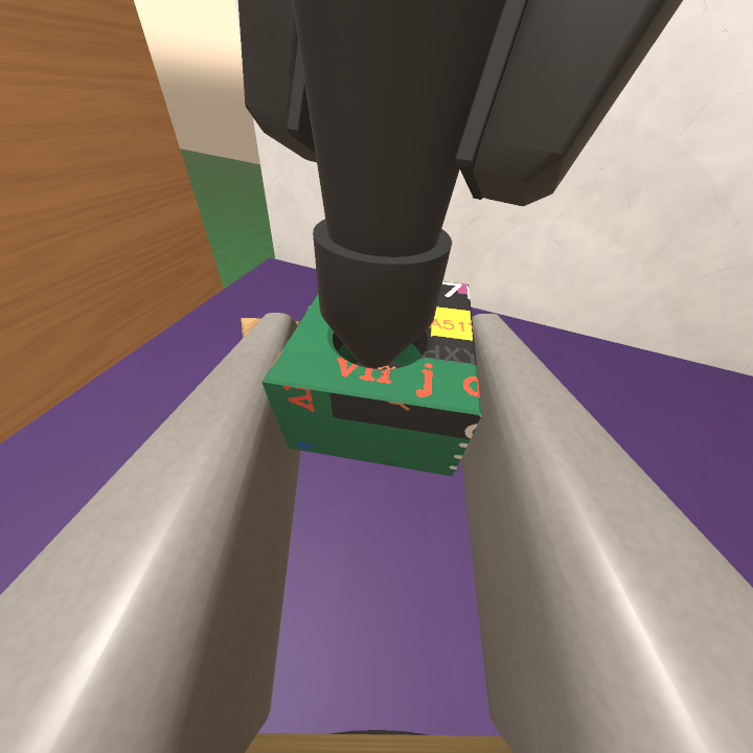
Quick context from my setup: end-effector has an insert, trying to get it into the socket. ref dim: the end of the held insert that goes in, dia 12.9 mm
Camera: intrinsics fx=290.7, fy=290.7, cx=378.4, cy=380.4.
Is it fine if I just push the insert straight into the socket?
No. Shift the insert 0.08 cm to the right and 0.72 cm further from the camera. Then push it straight in.

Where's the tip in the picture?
(374, 354)

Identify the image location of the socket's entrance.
(380, 332)

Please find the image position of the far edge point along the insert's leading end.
(374, 341)

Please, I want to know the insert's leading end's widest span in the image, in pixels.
40

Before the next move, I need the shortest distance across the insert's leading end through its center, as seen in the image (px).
26

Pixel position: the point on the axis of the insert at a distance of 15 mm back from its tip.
(383, 231)

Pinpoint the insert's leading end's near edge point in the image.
(373, 367)

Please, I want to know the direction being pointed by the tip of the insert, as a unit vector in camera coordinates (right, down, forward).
[-0.07, 0.69, 0.72]

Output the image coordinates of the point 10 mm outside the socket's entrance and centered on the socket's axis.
(383, 268)

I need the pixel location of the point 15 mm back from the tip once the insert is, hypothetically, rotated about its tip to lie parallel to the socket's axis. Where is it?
(378, 231)
